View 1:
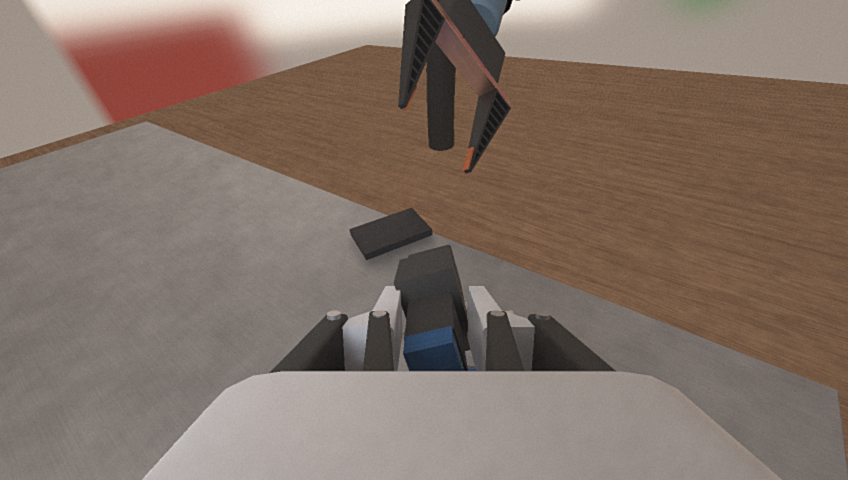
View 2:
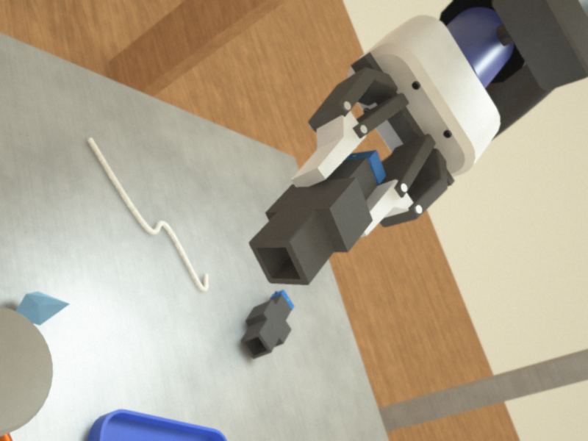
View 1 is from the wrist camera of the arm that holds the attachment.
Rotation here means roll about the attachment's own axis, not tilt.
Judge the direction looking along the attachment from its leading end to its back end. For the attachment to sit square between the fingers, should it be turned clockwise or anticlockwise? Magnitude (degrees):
anticlockwise, 16.2°
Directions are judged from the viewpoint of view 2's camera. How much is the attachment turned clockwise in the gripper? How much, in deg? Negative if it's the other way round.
16.2
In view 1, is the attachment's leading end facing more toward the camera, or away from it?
away
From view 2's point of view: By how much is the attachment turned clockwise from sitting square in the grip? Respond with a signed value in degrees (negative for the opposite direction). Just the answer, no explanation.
16.2
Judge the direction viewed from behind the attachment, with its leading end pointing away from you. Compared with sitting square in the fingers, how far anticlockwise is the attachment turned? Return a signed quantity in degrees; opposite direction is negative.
16.2
